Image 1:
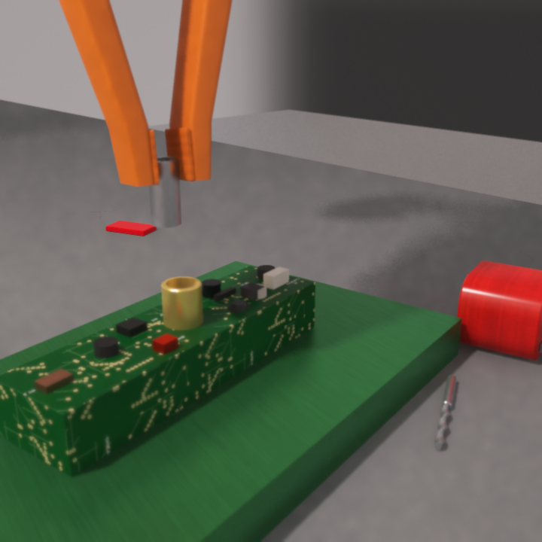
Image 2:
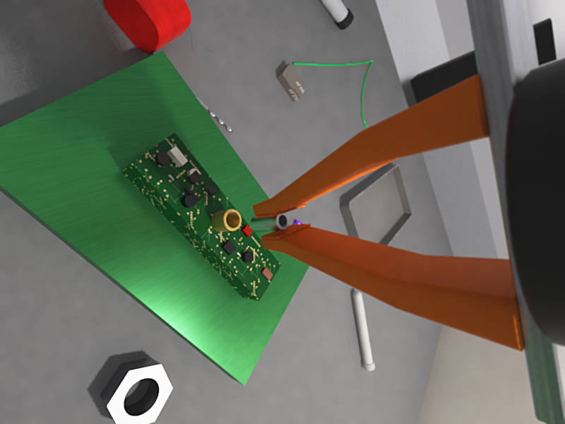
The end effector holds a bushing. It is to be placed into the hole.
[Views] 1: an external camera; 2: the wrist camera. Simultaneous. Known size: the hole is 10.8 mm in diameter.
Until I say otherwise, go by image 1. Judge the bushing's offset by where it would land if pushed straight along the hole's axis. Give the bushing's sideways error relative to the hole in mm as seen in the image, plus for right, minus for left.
-4 mm
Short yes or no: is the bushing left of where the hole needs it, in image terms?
Yes
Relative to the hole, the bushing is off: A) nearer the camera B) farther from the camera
A
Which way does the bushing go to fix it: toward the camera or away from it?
Away from the camera, 2 mm.
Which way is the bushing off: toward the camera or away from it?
Toward the camera, 2 mm.
